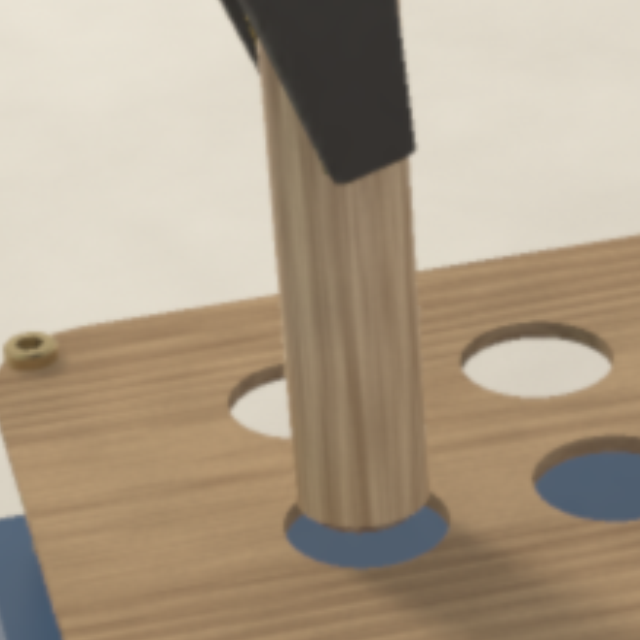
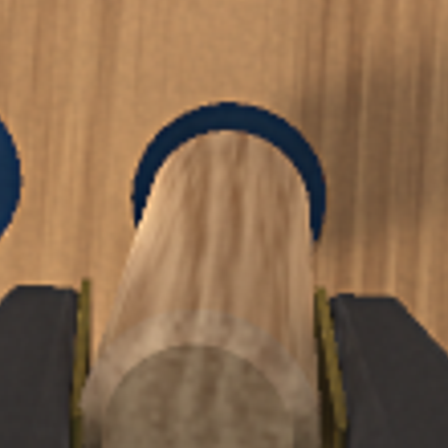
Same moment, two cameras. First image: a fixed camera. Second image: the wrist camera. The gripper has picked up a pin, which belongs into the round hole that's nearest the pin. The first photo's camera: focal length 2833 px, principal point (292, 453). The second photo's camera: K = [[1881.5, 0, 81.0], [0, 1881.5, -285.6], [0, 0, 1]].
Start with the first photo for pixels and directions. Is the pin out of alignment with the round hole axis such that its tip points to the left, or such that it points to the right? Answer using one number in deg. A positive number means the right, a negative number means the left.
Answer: 1
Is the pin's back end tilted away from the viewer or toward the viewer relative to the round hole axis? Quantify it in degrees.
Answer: 4 degrees away
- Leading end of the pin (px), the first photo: (364, 507)
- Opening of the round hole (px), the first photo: (366, 522)
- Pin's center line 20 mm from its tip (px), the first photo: (350, 329)
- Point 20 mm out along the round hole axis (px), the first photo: (357, 351)
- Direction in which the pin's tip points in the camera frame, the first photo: [0.08, 0.89, 0.46]
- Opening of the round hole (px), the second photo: (229, 201)
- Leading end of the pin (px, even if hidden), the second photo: (229, 207)
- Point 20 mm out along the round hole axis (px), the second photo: (240, 261)
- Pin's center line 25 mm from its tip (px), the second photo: (218, 285)
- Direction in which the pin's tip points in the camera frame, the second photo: [0.11, 0.04, 0.99]
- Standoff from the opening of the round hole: 1.7 mm
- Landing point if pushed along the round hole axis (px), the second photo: (228, 203)
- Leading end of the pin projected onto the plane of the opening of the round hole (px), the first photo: (364, 521)
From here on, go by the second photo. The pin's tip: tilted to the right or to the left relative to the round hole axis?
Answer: Right
